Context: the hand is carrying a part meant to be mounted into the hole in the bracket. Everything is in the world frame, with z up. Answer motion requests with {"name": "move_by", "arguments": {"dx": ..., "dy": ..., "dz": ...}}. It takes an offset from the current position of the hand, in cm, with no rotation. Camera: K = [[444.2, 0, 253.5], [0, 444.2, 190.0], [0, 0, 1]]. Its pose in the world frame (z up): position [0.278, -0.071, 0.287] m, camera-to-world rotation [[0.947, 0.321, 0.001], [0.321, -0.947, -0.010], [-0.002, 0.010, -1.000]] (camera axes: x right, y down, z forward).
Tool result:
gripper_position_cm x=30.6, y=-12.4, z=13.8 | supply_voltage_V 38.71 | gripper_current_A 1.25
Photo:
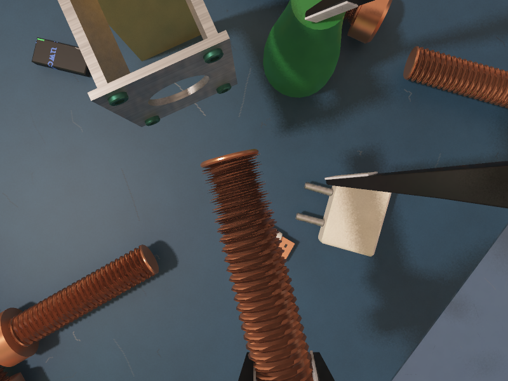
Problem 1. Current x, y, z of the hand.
x=30.6, y=-12.4, z=13.8

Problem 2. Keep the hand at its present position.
{"name": "move_by", "arguments": {"dx": 0.0, "dy": 0.0, "dz": 0.0}}

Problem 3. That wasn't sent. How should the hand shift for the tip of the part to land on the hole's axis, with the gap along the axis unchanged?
{"name": "move_by", "arguments": {"dx": -0.4, "dy": -0.4, "dz": 0.1}}
